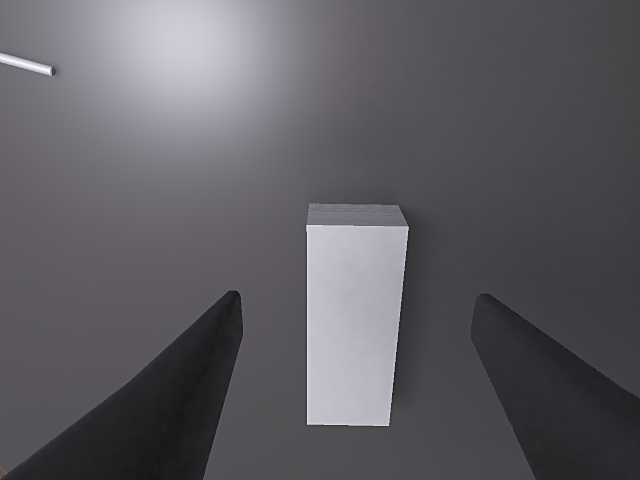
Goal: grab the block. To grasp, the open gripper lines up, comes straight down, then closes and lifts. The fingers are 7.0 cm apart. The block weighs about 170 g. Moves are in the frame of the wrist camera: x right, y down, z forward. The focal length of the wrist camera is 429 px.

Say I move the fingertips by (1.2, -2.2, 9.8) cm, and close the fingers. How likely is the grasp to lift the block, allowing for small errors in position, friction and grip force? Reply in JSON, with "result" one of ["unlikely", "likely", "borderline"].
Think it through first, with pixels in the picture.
Open fingertips: (297, 239) and (429, 240)
Their height above the table: 1.0 cm
Way in: clear.
The fingers overlap it by 2.2 cm from their tips.
Width at the pads: 4.8 cm
Once gripped, the pads press on it head-on.
Weight: about 170 g
Center of mass: (350, 319), 4.5 cm horizontally from the middle of where it's gripped
The pads can hold that.
Answer: {"result": "likely"}
